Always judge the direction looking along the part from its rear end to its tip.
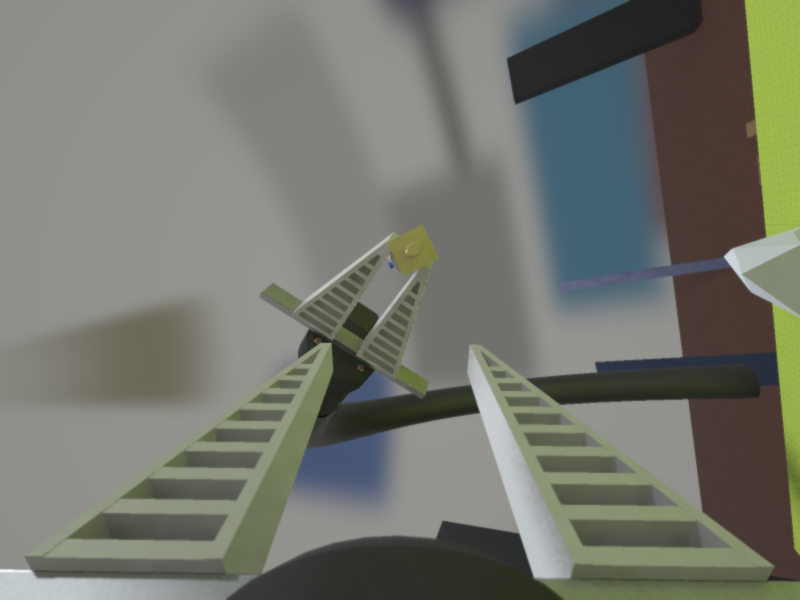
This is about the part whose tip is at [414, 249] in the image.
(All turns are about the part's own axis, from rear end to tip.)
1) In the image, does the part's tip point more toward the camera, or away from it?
Toward

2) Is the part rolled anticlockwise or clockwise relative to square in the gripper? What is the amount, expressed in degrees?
Anticlockwise, 29 deg
